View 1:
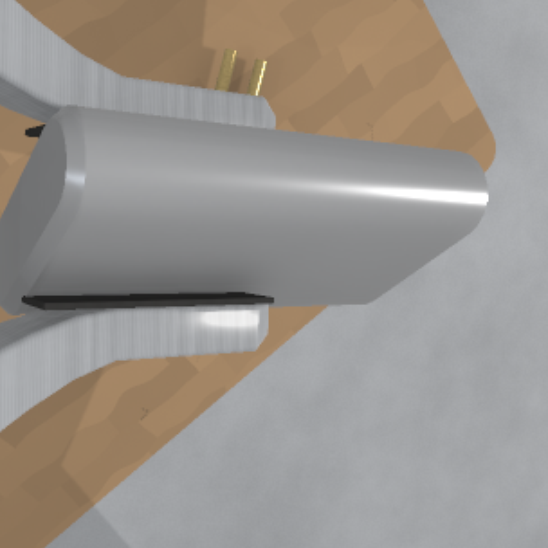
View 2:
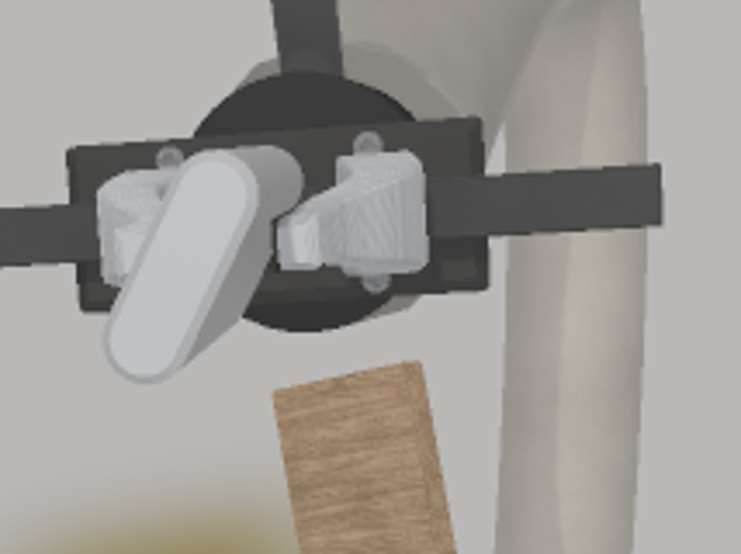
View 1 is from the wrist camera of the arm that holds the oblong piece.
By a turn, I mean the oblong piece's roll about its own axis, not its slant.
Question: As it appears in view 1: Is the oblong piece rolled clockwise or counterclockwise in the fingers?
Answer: Counterclockwise

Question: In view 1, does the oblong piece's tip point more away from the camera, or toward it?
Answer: Away
